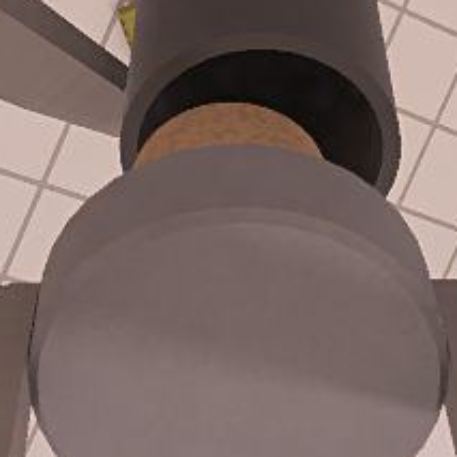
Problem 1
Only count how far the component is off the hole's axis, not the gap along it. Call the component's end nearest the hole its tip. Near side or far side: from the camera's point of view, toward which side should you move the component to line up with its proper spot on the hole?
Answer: Near side
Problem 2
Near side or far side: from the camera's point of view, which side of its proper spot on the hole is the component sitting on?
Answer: Far side
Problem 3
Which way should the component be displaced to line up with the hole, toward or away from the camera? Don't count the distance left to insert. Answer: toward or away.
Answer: toward
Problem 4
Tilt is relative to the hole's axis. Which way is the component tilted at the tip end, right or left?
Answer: Left
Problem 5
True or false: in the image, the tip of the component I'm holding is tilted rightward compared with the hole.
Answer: False
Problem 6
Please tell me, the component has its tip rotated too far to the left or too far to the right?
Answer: Too far to the left.
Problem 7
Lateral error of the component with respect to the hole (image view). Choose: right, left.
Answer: Left
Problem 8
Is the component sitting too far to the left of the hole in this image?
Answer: Yes
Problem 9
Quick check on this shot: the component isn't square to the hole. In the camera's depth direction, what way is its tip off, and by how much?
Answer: Away from the camera, 5°
